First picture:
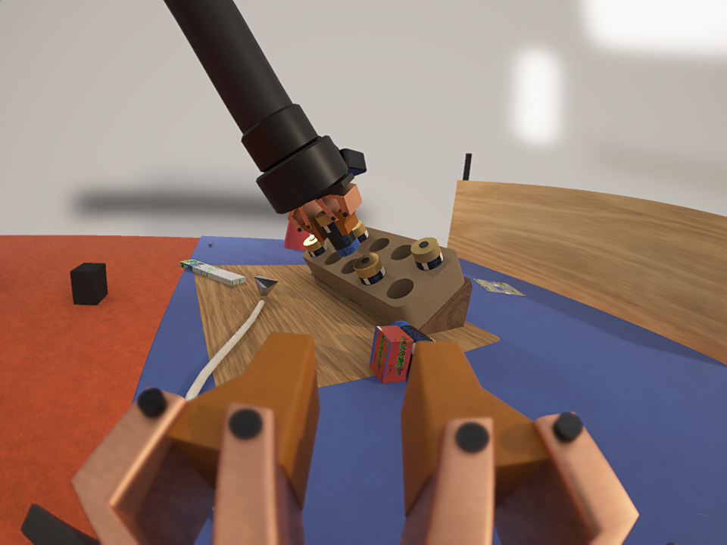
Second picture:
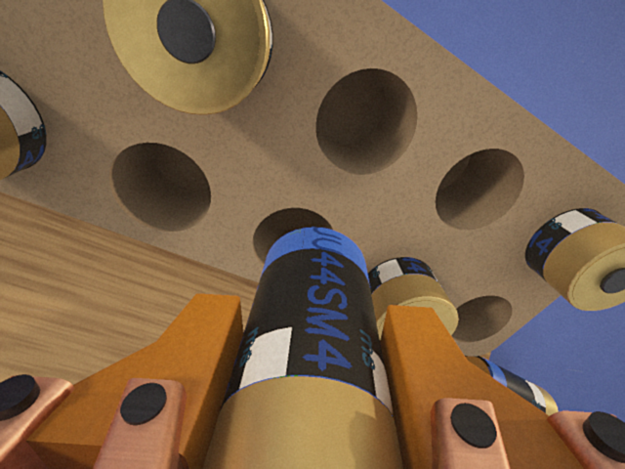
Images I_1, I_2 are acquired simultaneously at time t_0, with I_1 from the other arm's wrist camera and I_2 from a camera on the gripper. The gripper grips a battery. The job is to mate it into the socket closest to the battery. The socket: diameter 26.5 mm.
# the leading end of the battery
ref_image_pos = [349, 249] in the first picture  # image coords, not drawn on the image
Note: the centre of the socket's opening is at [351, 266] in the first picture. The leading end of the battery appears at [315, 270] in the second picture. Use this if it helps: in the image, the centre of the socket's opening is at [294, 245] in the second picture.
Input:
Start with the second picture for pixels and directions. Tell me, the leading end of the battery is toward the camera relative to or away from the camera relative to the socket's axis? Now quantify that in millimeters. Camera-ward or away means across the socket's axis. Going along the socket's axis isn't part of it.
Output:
4 mm toward
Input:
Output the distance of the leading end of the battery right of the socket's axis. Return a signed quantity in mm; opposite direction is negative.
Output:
5
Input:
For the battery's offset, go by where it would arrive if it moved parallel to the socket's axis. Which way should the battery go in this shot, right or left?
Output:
It should go left.
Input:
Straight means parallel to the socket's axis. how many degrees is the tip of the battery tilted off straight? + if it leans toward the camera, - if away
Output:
-2°
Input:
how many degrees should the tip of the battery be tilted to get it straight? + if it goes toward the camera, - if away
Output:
+2°
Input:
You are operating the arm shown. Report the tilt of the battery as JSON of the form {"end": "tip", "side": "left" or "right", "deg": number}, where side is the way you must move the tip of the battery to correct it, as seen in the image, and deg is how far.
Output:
{"end": "tip", "side": "left", "deg": 6}
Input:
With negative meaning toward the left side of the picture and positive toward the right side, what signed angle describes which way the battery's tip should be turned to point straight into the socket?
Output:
-6°
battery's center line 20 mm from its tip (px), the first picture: [340, 234]
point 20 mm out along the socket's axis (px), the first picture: [343, 251]
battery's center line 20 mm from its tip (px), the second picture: [311, 330]
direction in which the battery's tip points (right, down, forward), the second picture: [0.04, -0.50, 0.86]
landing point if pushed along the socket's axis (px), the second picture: [310, 233]
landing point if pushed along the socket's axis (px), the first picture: [356, 263]
